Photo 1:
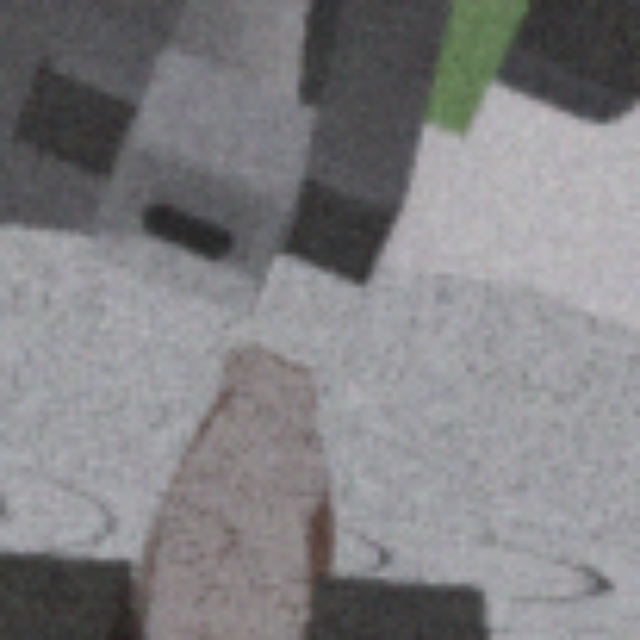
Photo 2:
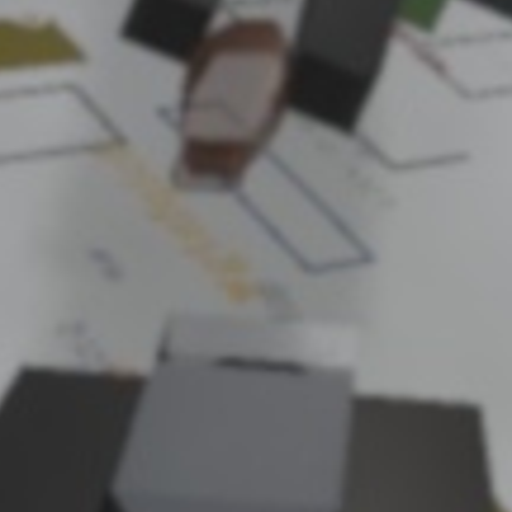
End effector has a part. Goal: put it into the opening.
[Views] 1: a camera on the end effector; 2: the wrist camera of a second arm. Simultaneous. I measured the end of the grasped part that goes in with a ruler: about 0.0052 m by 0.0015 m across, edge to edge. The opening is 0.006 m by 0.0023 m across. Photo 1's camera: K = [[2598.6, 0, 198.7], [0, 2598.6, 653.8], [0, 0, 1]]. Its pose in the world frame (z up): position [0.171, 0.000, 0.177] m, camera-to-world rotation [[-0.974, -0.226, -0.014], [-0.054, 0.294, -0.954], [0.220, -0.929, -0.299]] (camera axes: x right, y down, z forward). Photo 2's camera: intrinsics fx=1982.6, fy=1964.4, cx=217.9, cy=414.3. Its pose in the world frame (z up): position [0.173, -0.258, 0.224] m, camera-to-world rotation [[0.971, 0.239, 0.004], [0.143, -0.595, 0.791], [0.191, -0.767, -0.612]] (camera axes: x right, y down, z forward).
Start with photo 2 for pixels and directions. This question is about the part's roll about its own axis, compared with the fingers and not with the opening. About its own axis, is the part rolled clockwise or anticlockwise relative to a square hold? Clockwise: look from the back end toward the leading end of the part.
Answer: Clockwise

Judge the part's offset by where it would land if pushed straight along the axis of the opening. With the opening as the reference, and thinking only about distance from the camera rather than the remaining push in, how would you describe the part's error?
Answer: Closer to the camera than the target

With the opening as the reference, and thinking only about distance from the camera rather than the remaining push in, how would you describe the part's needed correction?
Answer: Further from the camera

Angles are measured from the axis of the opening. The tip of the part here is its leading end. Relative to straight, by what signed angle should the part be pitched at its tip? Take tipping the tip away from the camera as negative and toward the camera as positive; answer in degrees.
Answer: -2°

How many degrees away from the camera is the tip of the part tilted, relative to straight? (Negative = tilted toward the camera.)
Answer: -2°
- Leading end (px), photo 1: [274, 365]
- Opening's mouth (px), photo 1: [187, 232]
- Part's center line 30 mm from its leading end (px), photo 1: [223, 634]
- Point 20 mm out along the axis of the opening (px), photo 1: [152, 347]
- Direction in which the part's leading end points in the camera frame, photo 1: [0.10, -0.49, 0.87]
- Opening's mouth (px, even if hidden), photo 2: [260, 376]
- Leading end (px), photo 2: [205, 182]
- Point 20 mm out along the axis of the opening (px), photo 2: [285, 256]
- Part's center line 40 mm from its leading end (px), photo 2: [251, 44]
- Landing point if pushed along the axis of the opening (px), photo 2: [160, 316]
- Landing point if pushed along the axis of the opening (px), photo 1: [301, 222]
